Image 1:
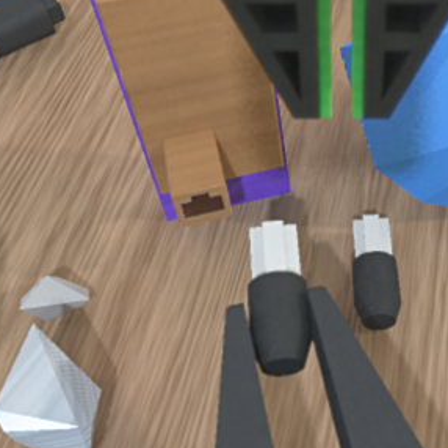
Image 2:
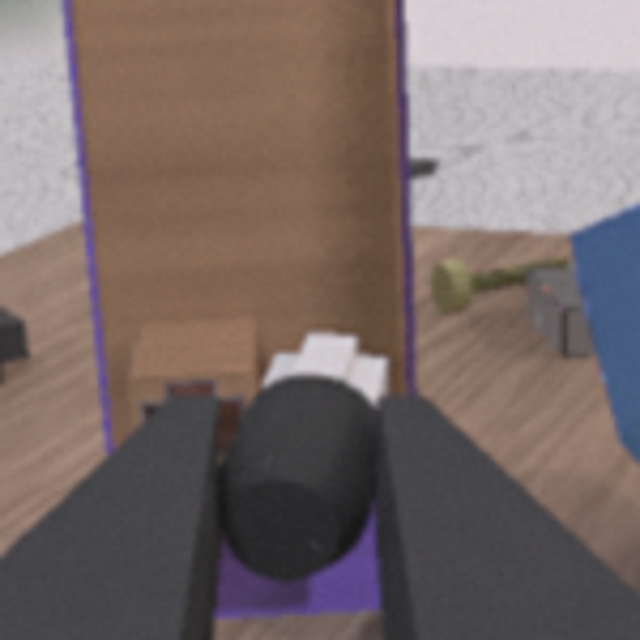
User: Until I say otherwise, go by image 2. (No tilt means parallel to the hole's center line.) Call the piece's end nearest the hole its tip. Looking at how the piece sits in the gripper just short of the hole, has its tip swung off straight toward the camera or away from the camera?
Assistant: Its tip has swung 3° toward the camera.
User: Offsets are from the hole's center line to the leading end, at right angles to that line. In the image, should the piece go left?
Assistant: Yes
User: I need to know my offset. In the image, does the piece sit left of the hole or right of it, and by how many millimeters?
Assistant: Right of it, 16 mm
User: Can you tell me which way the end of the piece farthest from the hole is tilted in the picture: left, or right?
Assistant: Left
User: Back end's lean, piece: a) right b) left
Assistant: b
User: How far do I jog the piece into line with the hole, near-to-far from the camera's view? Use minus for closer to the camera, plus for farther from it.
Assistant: +14 mm
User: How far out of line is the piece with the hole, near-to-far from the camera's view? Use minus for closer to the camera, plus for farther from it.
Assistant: -14 mm
